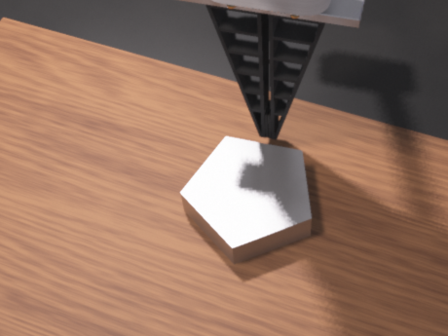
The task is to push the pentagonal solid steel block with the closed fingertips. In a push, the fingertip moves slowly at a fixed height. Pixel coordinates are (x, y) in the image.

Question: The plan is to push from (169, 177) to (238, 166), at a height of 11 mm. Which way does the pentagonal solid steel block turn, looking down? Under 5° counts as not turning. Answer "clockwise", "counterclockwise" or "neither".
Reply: clockwise
